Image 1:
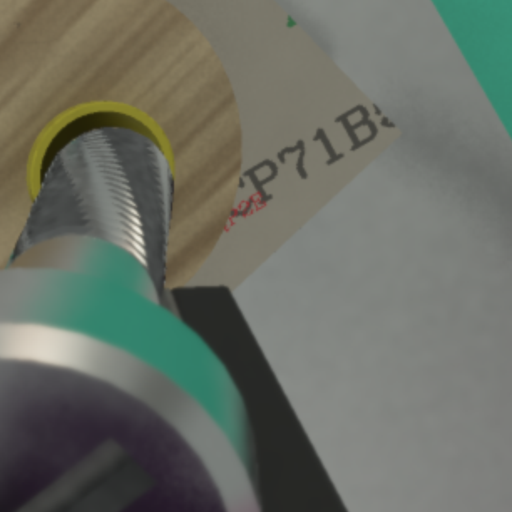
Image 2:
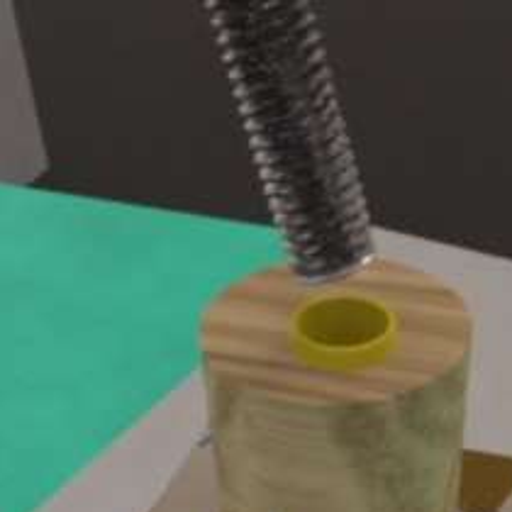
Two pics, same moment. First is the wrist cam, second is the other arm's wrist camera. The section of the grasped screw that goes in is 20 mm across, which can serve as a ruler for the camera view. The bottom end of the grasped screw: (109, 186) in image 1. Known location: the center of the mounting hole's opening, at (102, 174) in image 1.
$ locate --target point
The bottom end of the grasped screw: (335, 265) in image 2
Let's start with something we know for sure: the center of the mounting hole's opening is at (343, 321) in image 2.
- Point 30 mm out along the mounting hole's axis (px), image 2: (341, 193)
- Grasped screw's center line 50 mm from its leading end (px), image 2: (263, 16)
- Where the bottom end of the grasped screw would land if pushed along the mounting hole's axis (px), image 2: (336, 320)
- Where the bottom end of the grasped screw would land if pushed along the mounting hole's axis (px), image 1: (94, 180)
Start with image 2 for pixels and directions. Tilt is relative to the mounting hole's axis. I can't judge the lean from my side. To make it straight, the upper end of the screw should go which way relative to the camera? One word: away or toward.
toward
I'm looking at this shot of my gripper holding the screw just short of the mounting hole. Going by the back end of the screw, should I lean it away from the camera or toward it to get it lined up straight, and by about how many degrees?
Toward the camera, 8.2°
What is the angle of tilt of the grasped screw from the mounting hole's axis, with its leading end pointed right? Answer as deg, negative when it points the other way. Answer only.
14.7
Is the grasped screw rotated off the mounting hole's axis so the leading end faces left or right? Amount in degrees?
Right, 14.7°
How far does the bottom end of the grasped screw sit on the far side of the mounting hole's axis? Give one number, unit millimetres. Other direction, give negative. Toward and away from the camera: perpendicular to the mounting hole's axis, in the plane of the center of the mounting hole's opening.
0.8
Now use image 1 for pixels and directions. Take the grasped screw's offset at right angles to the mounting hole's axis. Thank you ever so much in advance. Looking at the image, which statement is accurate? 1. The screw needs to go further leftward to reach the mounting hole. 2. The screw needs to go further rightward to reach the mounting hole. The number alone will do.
2
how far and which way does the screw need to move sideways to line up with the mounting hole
1.4 mm right
